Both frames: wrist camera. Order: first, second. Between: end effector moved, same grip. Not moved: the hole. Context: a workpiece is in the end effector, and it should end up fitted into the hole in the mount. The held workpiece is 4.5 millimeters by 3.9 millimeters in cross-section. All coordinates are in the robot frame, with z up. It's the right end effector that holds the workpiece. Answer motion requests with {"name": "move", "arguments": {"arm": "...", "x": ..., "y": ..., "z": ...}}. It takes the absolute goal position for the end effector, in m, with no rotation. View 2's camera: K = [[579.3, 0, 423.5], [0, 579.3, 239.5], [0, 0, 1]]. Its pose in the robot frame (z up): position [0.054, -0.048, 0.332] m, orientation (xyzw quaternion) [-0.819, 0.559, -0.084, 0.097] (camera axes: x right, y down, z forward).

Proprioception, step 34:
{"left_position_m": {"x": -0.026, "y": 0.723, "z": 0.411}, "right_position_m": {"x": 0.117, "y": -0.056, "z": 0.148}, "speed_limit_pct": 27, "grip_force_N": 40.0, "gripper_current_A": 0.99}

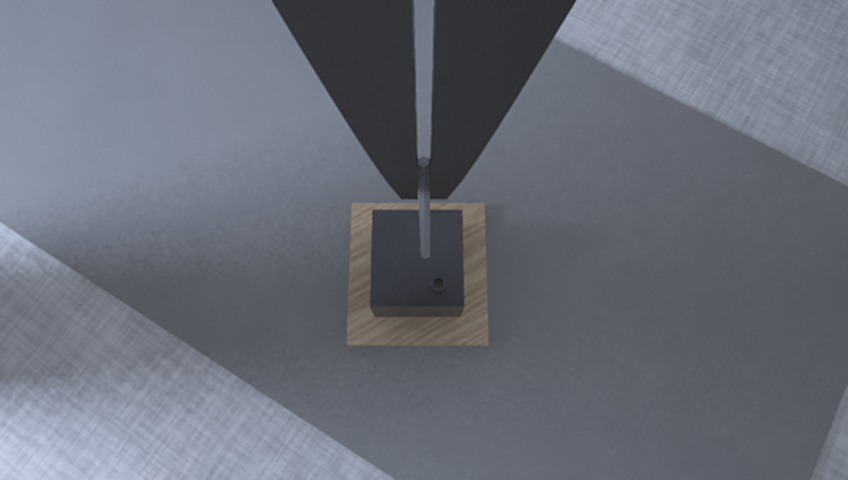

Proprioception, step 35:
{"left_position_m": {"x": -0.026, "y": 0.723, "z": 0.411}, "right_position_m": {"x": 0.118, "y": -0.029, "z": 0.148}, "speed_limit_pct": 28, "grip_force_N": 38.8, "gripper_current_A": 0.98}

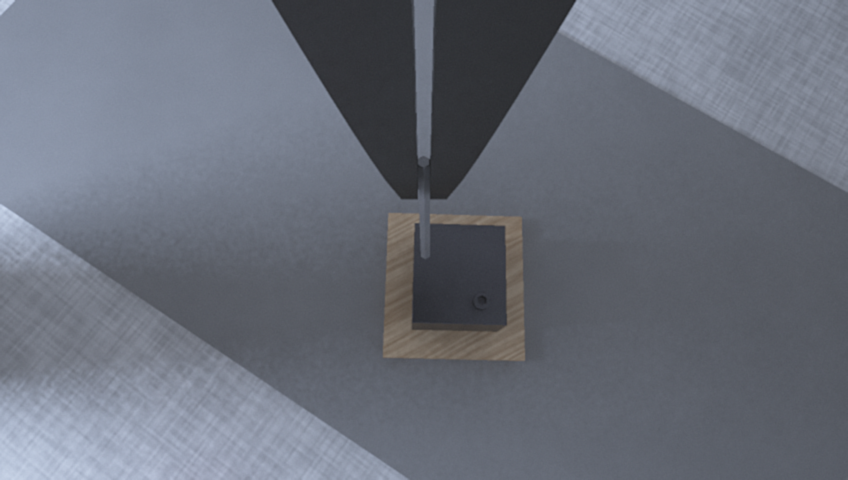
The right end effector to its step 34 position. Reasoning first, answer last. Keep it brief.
Now at {"x": 0.118, "y": -0.029, "z": 0.148}
Move by {"x": -0.001, "y": -0.027, "z": 0.000}
x: 0.118 - 0.001 = 0.117
y: -0.029 - 0.027 = -0.056
z: 0.148 + 0.000 = 0.148
So: {"name": "move", "arguments": {"arm": "right", "x": 0.117, "y": -0.056, "z": 0.148}}
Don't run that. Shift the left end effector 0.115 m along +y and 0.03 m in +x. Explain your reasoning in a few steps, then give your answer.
Now at {"x": -0.026, "y": 0.723, "z": 0.411}
Move by {"x": 0.030, "y": 0.115, "z": 0.000}
x: -0.026 + 0.030 = 0.004
y: 0.723 + 0.115 = 0.838
z: 0.411 + 0.000 = 0.411
So: {"name": "move", "arguments": {"arm": "left", "x": 0.004, "y": 0.838, "z": 0.411}}
